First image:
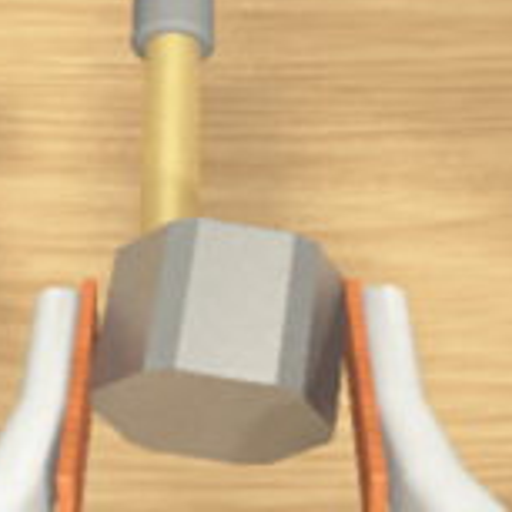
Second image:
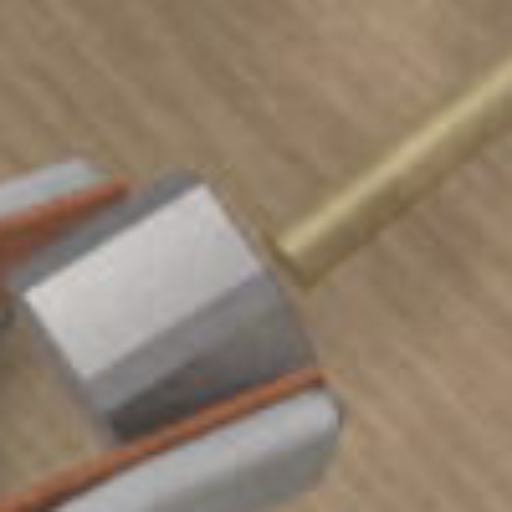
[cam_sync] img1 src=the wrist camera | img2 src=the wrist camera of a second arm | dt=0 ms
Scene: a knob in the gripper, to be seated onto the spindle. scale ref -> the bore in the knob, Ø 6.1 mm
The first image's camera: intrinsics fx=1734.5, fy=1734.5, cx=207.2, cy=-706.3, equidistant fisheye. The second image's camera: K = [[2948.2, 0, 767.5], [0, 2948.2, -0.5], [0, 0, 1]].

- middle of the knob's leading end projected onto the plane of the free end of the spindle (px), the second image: (312, 230)
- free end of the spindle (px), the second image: (284, 262)
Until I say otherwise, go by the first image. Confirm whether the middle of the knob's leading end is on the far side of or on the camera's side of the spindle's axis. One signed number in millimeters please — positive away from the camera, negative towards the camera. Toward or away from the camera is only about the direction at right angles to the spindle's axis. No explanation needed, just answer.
-12.1
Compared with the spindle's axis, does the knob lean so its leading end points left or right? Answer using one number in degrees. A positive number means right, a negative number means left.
+7
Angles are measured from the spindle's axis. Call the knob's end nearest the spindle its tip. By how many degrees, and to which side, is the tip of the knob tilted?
7° to the right
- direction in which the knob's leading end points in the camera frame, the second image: [0.80, -0.51, 0.33]
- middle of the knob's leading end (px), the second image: (251, 277)
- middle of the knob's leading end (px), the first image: (232, 272)
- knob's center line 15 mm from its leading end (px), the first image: (210, 418)
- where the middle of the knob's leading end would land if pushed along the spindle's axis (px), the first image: (232, 219)
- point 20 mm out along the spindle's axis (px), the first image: (165, 461)
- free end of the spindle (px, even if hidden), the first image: (168, 280)
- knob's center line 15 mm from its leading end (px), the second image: (77, 387)
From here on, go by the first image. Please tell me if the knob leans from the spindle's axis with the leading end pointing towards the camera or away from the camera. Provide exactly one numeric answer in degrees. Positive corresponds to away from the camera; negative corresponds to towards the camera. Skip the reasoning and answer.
-1
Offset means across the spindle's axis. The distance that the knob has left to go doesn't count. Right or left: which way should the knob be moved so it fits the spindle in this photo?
left
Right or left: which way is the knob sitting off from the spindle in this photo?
right
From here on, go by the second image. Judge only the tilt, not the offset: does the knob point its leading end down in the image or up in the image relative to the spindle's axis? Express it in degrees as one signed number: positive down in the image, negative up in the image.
+6
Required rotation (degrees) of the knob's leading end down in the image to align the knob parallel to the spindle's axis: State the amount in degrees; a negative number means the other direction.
-6
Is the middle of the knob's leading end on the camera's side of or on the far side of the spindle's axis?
camera's side
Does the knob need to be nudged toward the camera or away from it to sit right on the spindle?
Away from it
